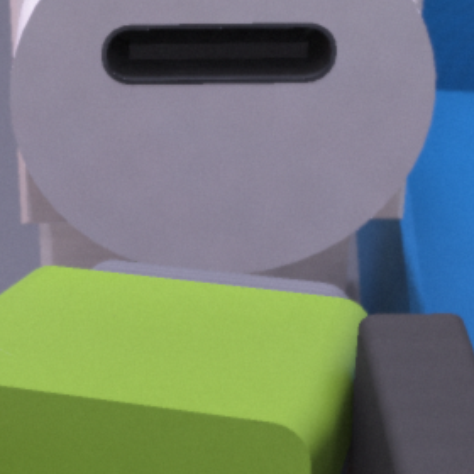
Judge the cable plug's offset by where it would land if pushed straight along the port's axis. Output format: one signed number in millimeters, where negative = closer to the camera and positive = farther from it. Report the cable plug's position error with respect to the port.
7.8
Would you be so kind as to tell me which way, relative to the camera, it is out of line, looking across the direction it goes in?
Away from the camera
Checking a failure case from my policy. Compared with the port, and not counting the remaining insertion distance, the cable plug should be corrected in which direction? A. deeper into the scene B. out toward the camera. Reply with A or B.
B
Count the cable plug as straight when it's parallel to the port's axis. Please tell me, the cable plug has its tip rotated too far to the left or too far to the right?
Too far to the right.
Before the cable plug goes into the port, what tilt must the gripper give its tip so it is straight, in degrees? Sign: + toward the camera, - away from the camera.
+24°
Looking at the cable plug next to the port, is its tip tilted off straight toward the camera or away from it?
Its tip is tilted off away from the camera.
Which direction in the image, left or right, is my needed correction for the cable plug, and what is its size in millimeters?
Right, 3.7 mm
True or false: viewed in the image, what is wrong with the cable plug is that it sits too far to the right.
False
